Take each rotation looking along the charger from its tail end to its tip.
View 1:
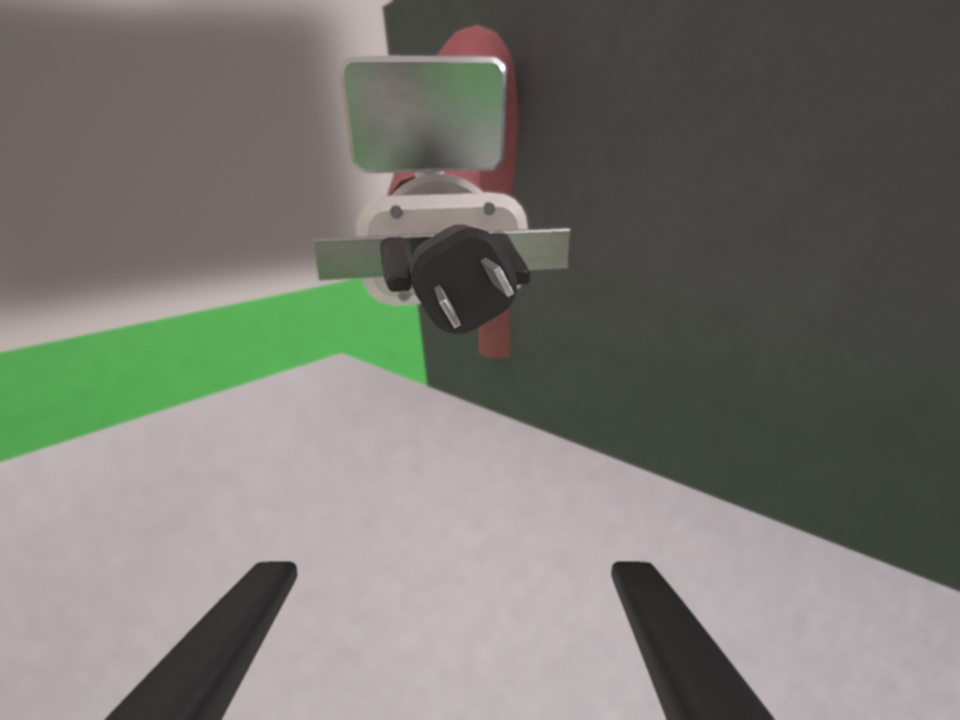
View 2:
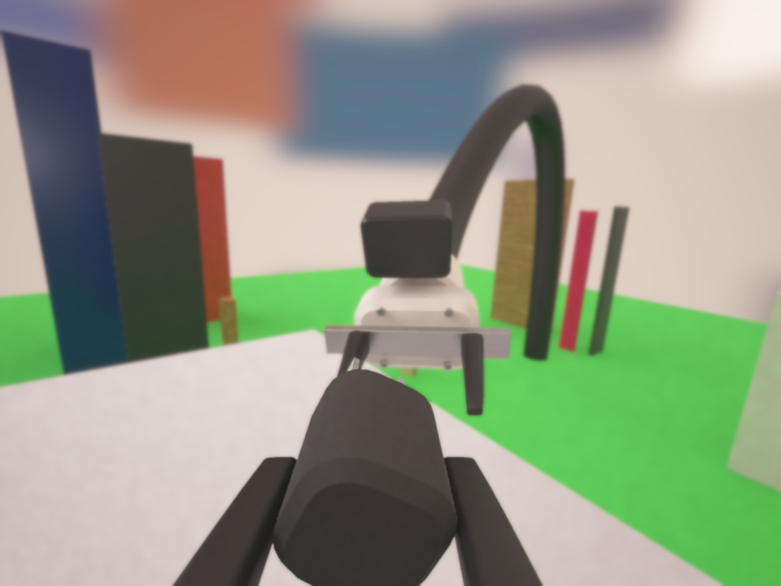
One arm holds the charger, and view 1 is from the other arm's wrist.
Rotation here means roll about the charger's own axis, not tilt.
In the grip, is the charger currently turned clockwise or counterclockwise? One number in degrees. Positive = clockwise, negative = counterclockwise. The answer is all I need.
27.3
